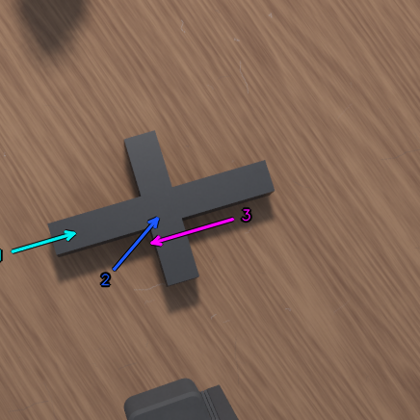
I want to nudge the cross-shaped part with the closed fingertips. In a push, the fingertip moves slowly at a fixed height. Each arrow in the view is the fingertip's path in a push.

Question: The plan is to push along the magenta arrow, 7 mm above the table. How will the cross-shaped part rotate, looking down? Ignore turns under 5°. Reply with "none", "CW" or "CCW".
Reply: CW

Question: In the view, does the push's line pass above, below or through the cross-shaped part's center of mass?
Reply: Below it

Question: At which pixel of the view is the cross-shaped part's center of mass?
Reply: [160, 209]
